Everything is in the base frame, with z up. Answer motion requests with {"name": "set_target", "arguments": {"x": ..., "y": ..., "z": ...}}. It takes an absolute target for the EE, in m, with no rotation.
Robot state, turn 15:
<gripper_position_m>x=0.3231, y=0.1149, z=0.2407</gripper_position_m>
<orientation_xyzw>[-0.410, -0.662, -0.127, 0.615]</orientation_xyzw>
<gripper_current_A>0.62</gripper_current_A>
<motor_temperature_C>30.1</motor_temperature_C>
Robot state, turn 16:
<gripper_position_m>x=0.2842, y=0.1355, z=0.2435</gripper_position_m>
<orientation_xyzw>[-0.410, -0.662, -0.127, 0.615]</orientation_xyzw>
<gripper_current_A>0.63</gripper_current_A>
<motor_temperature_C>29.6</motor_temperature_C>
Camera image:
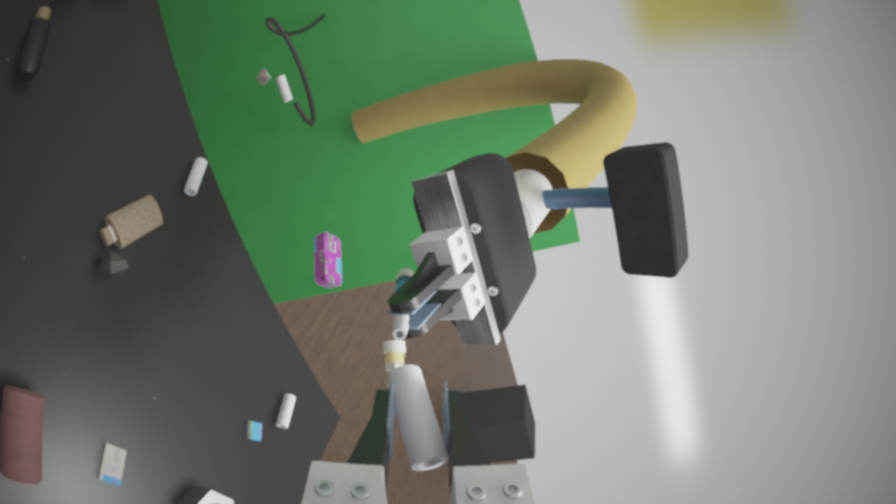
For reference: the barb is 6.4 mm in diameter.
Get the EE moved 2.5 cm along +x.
{"name": "set_target", "arguments": {"x": 0.3092, "y": 0.1355, "z": 0.2435}}

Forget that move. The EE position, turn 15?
x=0.3231, y=0.1149, z=0.2407
